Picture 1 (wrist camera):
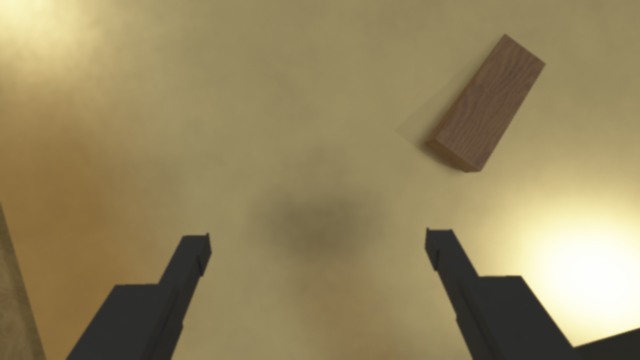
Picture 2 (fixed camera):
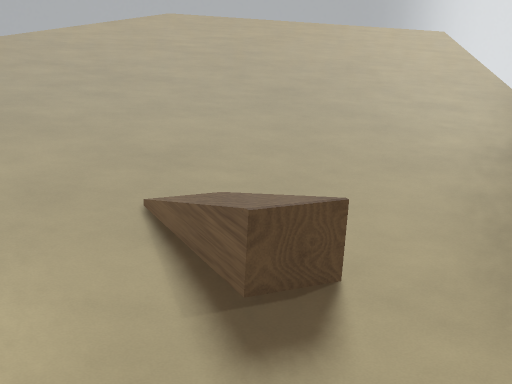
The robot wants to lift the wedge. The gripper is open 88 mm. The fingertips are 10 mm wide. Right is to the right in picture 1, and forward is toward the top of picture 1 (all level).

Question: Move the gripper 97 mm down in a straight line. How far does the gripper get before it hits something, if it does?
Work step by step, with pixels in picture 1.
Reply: Path of the gripper's tip: (318, 240) to (317, 219)
Height above the table: 150 mm to 53 mm
Nothing is in the way.
Answer: All the way
